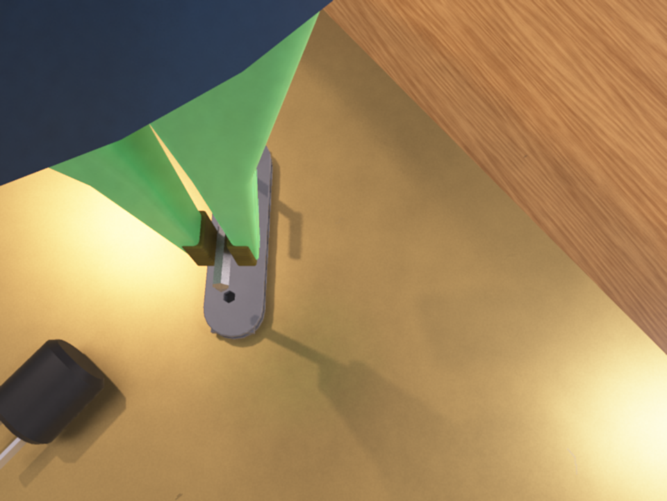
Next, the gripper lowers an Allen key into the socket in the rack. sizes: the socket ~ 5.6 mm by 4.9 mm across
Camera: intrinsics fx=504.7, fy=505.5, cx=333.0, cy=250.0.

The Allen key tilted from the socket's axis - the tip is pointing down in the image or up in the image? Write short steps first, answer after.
Tip at (221, 286)
30 mm back along its center line: (223, 255)
If it were straight, that would be at (202, 262)
The difference has a component of 7.3 px up in the image
At about 2.94 px/mm, that's 7.3 / 2.94 = 2.5 mm
Its top leans asin(2.5 / 30) = 5° that way, so its tip points down in the image
=> Down

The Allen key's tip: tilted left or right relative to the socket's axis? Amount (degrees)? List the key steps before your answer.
Tip at (221, 286)
30 mm back along its center line: (223, 255)
If it were straight, that would be at (202, 262)
The difference has a component of 20.4 px right
At about 3.08 px/mm, that's 20.4 / 3.08 = 6.6 mm
Its top leans asin(6.6 / 30) = 13° that way, so its tip points left
=> 13 deg left

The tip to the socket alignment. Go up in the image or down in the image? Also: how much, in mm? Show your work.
Tip at (221, 286), socket at (229, 296)
Gap along the axis ≈ 20.9 mm
Pushed straight in, it lands at (231, 299)
Its miss has a component of 2.6 px down in the image
Scale that way ≈ 2.34 px/mm
Offset = 2.6 / 2.34 = 1.1 mm
=> 1.1 mm up
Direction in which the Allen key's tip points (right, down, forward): [-0.22, 0.39, 0.89]
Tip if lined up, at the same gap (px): (218, 283)
